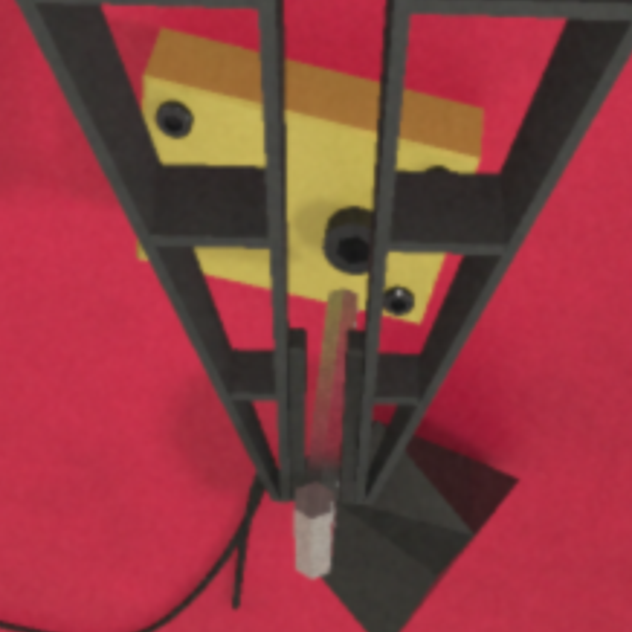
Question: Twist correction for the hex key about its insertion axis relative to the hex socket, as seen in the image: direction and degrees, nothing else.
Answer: clockwise 9°
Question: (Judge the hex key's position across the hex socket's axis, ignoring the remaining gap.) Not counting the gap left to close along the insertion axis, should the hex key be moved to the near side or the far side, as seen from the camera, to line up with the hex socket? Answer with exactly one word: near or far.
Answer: near
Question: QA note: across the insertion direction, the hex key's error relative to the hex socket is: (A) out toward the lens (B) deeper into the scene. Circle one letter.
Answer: B
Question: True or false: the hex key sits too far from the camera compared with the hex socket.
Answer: True
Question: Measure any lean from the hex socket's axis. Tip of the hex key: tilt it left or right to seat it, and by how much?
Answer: Right by 2°
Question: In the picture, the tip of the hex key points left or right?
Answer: left
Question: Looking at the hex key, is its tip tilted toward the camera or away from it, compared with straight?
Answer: toward
